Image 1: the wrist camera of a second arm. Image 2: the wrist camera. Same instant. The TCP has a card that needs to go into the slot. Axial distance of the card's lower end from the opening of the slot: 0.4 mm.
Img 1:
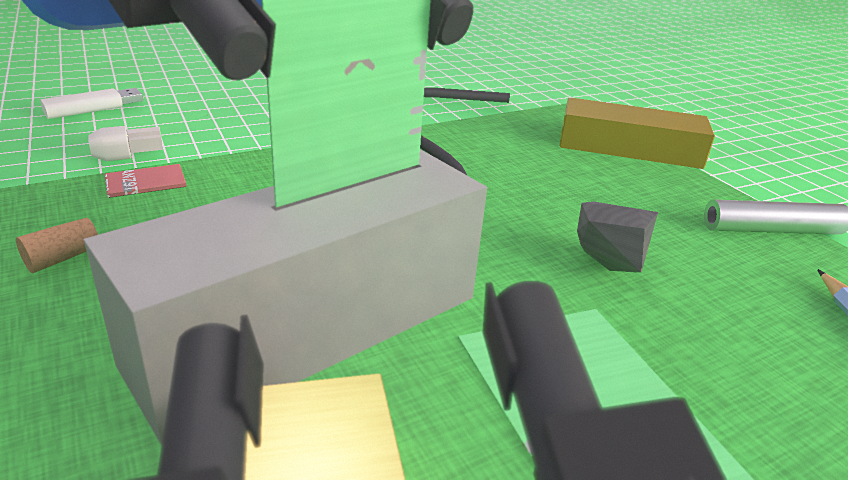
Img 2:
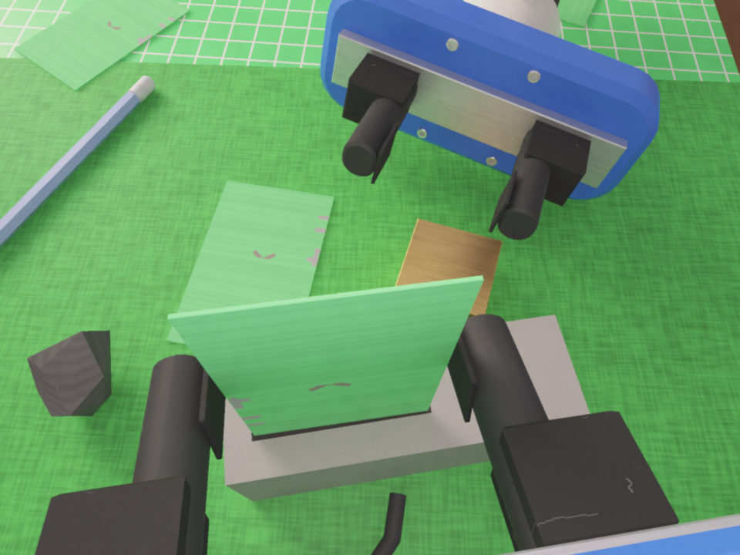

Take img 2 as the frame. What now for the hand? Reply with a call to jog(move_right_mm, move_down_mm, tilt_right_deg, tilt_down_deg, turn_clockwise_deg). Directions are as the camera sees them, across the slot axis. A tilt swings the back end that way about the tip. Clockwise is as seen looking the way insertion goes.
jog(0.1, 0.0, 0, 1, -1)
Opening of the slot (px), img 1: [351, 185]
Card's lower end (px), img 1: [352, 184]
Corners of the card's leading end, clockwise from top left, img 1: [279, 205], [414, 164], [415, 165], [280, 206]
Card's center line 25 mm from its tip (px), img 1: [352, 110]
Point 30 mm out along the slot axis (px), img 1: [352, 94]
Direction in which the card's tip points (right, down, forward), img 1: [-0.06, 0.84, 0.54]
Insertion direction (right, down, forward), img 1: [-0.06, 0.85, 0.53]
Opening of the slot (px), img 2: [342, 422]
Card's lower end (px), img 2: [342, 421]
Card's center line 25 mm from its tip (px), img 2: [339, 398]
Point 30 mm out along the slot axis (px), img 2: [339, 395]
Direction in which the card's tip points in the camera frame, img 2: [-0.02, 0.48, 0.88]
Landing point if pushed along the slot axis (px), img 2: [342, 421]
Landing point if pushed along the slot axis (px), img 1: [352, 185]

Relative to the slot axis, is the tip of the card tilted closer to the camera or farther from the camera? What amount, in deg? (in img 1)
1° farther
